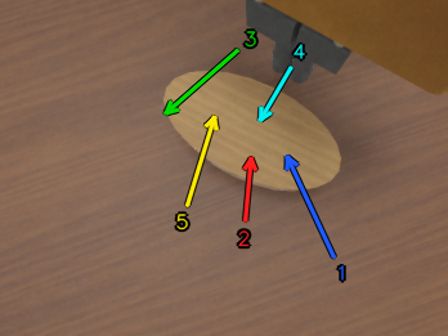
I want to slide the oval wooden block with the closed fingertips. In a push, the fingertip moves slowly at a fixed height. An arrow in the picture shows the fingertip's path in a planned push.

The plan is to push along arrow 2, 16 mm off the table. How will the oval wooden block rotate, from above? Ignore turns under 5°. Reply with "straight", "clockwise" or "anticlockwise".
straight
